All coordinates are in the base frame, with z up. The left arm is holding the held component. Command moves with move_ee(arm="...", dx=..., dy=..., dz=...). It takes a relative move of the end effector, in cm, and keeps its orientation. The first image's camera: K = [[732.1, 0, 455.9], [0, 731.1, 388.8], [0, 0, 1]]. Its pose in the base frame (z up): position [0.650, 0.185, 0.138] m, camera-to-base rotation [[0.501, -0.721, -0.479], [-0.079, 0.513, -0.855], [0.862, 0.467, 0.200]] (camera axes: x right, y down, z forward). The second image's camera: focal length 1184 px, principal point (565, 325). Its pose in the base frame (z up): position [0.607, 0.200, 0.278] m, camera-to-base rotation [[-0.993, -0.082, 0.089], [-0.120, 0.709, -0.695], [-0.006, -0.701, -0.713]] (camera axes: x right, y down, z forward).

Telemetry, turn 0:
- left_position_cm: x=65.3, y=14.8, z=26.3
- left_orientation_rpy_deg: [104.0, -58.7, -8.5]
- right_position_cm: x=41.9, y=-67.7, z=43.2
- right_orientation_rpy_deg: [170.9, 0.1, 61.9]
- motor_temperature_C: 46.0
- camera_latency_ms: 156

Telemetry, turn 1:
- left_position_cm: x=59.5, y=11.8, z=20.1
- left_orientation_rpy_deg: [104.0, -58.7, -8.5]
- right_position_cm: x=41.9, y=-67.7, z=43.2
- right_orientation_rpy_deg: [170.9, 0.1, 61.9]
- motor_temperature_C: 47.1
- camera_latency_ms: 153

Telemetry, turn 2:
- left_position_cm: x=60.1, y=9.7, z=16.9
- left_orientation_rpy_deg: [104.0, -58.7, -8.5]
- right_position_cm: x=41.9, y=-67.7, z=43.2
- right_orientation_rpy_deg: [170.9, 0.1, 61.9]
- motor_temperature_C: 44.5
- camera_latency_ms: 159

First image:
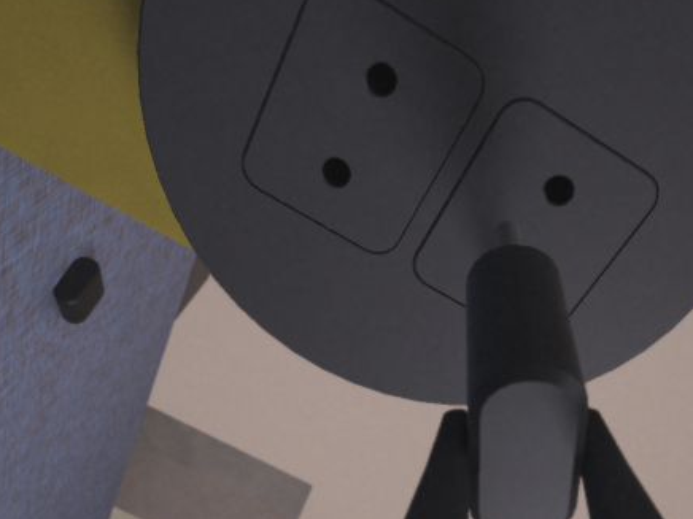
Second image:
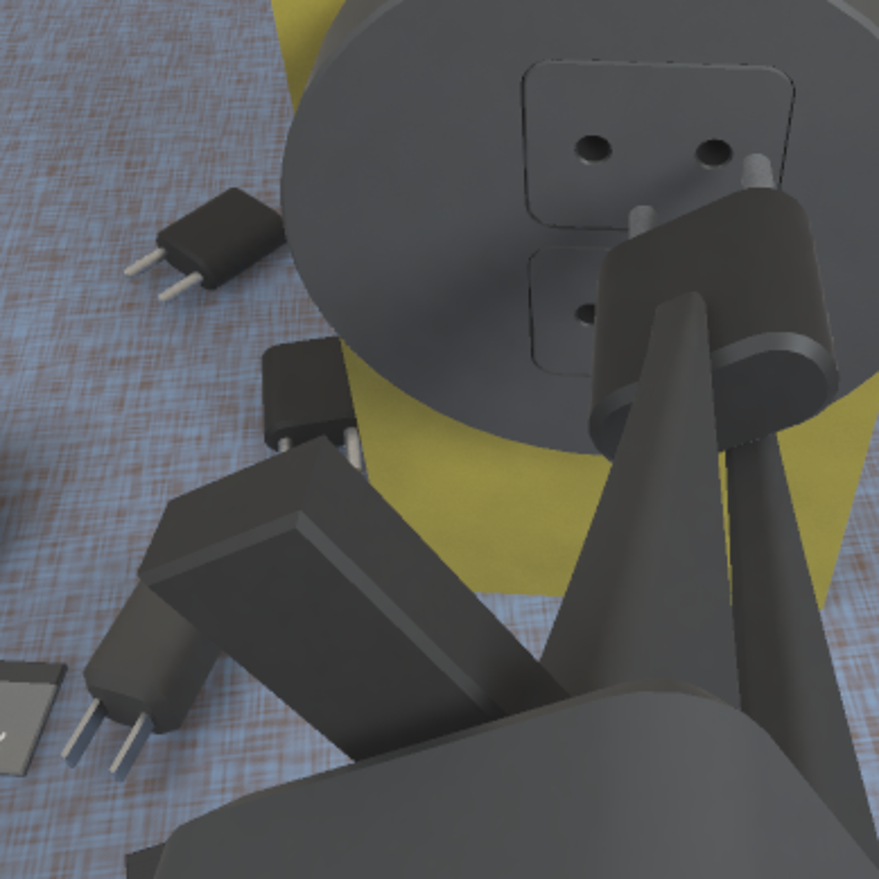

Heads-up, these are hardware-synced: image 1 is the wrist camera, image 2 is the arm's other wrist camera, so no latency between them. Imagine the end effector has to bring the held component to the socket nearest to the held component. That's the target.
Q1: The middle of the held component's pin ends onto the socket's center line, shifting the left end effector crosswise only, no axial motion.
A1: move_ee(arm="left", dx=0.7, dy=0.0, dz=0.0)

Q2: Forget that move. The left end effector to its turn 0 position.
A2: move_ee(arm="left", dx=5.2, dy=5.1, dz=9.4)
